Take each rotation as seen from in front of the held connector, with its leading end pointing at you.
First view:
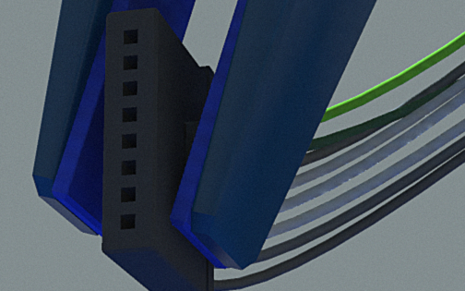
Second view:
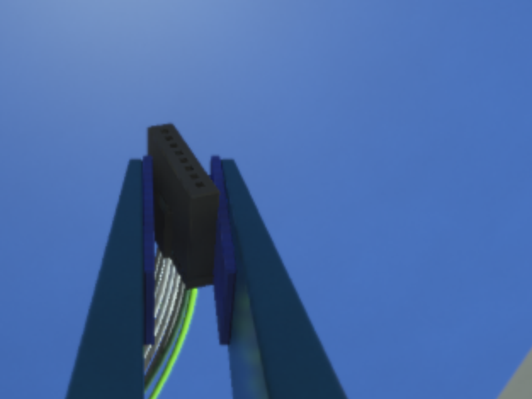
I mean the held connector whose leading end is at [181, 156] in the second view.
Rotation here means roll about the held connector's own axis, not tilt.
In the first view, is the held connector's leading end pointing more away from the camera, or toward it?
toward
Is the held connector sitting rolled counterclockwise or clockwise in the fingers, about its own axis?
counterclockwise
